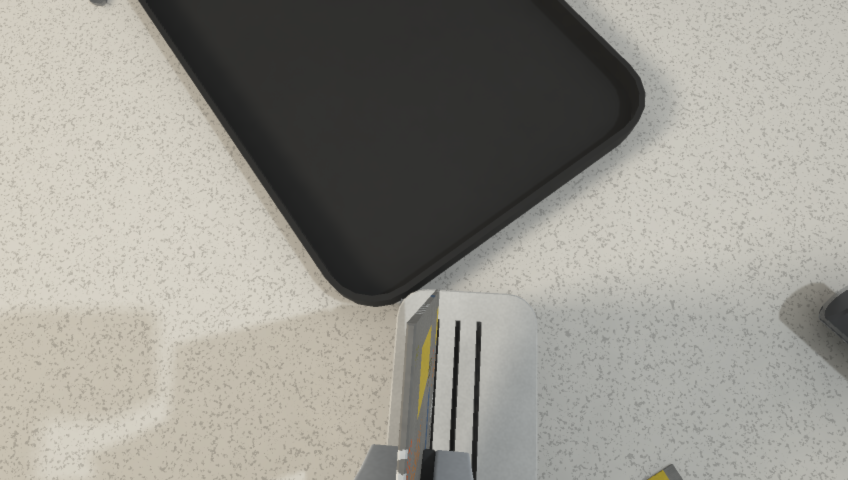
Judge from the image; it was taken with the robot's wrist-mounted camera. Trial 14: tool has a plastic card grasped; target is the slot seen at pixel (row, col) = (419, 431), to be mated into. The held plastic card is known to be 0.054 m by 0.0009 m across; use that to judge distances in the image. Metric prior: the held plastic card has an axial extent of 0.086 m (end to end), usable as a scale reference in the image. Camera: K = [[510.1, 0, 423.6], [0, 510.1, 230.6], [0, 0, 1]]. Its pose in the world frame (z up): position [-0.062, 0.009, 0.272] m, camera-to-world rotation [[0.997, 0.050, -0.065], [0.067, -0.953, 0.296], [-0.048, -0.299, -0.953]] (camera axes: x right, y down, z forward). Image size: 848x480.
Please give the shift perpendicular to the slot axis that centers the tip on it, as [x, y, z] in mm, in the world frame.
[0.0, -6.3, 0.0]

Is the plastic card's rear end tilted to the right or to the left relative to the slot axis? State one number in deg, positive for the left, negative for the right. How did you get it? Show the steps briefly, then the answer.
Tip at [431, 395]
50 mm back along its center line: [417, 473]
If it were straight, that would be at [420, 398]
The difference has a component of 2.9 px to the left
At about 6.27 px/mm, that's 2.9 / 6.27 = 0.5 mm
Its rear end leans asin(0.5 / 50) = 1° that way, so its tip points to the right
So: 1

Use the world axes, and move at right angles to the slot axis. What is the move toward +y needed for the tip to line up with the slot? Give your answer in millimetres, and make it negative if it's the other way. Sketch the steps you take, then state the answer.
Move to the right ≈ -0.4 mm, along [1.00, 0.07, 0.00]
Move toward the bottom of the picture ≈ 6.3 mm, along [0.07, -1.00, 0.00]
y: -0.4 × 0.07 + 6.3 × -1.0 = -6.3 mm
So: -6.3

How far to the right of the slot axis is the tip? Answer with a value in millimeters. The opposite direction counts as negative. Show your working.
Tip at [431, 395], slot at [431, 419]
Gap along the axis ≈ 11.0 mm
Pushed straight in, it lands at [432, 395]
Its miss has a component of 1.5 px to the right
Scale that way ≈ 3.66 px/mm
Offset = 1.5 / 3.66 = 0.4 mm
So: 0.4

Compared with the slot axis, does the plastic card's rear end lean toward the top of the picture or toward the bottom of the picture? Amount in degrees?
Down, 13°

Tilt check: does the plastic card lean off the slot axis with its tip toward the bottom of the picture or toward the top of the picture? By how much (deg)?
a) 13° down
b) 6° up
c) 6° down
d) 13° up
d

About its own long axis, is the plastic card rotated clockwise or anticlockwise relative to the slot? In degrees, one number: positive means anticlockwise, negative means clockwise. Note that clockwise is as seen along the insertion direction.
-1

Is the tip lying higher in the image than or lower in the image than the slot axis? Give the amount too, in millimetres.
Higher, 6.3 mm

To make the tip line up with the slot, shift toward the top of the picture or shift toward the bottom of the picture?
Down

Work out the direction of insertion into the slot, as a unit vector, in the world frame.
[0.00, 0.00, -1.00]
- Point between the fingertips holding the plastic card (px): [420, 459]
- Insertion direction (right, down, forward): [0.05, 0.30, 0.95]
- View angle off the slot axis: 3°
